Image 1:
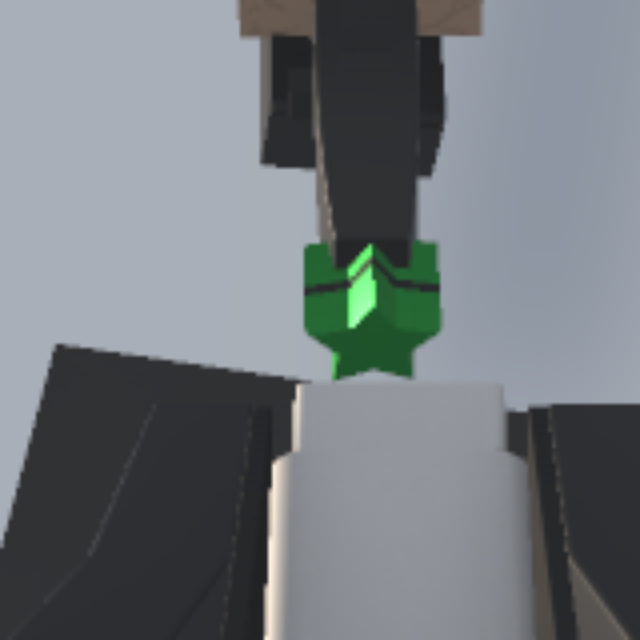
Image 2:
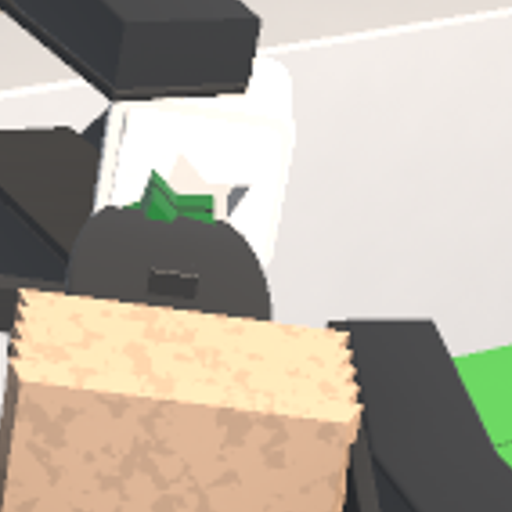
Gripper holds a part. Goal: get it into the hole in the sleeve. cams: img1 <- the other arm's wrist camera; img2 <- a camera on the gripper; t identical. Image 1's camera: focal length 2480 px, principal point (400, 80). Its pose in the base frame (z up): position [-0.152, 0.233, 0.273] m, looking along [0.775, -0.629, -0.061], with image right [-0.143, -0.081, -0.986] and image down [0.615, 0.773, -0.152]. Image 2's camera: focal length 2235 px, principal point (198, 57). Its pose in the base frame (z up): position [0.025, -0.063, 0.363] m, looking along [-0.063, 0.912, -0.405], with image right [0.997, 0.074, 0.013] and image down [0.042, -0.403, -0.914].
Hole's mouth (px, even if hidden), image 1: (399, 442)
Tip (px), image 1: (373, 347)
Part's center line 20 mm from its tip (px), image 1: (367, 153)
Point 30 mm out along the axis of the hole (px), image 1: (399, 143)
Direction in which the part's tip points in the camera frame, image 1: [0.03, 0.73, -0.69]
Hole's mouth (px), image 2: (190, 214)
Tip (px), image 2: (162, 218)
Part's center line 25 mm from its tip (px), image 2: (163, 327)
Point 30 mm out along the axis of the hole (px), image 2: (185, 351)
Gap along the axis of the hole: 7 mm
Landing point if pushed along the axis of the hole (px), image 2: (164, 191)
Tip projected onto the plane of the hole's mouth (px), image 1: (372, 420)
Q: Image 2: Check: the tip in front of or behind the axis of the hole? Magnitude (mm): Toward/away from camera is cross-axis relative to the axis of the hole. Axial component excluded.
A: 2 mm in front
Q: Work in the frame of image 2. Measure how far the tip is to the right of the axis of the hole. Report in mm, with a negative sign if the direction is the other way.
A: -3
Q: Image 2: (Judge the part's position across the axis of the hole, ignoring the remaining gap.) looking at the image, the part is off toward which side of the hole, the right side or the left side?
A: the left side
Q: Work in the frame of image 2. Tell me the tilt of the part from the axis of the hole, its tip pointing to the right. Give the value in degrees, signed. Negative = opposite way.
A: -1
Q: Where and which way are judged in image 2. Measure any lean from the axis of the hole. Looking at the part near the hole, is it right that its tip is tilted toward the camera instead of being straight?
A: No
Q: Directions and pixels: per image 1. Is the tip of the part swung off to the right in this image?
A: Yes.
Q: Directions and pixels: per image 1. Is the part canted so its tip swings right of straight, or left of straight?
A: Right
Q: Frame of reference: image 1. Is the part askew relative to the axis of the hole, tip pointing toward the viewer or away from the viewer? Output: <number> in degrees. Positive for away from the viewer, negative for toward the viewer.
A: -1
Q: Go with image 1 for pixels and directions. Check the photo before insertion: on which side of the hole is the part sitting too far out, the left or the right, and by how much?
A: The left, 2 mm
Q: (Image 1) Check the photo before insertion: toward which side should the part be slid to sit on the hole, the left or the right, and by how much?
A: The right, 2 mm
